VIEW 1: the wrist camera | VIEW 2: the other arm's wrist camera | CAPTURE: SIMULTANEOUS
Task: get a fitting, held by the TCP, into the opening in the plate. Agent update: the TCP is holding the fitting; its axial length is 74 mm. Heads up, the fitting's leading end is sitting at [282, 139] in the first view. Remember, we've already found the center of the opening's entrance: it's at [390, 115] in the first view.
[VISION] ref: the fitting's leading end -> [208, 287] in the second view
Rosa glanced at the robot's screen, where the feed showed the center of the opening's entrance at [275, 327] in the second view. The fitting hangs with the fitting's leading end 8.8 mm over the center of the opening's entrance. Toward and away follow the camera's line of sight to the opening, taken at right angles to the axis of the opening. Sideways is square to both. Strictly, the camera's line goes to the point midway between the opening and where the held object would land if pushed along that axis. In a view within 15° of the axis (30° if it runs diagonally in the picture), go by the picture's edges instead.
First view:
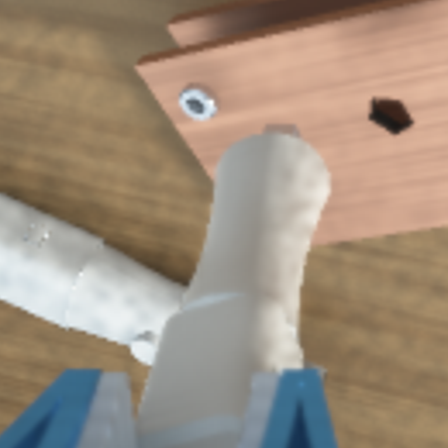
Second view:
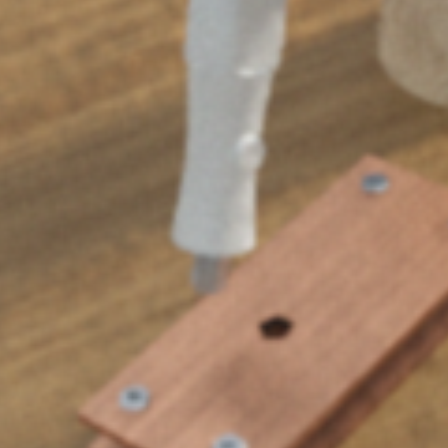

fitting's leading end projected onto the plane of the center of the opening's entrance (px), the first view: [319, 82]

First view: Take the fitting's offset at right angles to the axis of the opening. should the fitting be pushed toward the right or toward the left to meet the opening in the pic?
toward the right

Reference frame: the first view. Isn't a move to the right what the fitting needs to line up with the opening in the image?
Yes
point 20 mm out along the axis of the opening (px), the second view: [259, 211]
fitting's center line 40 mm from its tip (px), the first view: [214, 420]

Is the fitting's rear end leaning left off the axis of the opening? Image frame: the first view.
no
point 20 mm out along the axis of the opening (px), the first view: [308, 256]
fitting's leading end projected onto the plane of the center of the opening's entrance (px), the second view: [216, 337]

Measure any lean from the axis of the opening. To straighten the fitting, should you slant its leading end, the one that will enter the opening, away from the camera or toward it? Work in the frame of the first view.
toward

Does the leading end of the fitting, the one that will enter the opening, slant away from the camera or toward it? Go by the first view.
away

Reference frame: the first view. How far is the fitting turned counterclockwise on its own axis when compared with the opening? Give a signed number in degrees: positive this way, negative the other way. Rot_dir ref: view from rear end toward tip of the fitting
-7
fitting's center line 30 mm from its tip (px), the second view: [231, 66]

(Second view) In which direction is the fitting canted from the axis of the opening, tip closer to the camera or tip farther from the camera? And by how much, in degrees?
closer, 16°

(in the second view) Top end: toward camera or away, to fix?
toward

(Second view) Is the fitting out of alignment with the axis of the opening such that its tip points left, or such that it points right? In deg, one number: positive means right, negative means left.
-14

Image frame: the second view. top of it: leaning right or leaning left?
right
